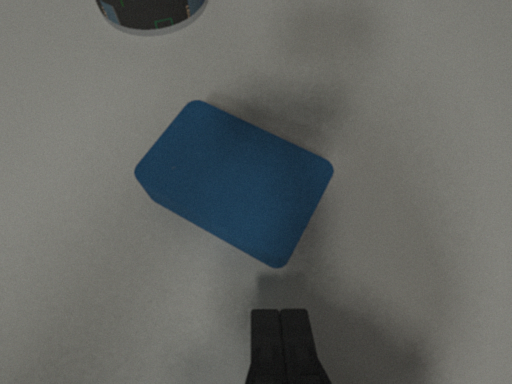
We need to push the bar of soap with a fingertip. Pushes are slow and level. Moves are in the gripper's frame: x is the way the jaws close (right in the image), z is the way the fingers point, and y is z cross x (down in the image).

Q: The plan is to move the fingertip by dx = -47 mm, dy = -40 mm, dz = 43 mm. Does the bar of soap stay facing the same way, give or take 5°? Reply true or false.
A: false

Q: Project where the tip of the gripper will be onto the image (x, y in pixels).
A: [169, 187]

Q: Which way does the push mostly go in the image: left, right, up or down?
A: up

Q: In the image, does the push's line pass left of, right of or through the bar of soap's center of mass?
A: Left of it

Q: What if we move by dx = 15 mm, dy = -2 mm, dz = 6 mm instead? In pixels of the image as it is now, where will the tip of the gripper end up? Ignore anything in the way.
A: [315, 312]

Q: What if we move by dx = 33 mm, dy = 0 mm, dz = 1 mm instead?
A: [363, 325]

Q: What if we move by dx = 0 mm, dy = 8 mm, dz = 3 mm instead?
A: [277, 337]

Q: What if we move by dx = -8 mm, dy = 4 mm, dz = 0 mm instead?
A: [258, 336]
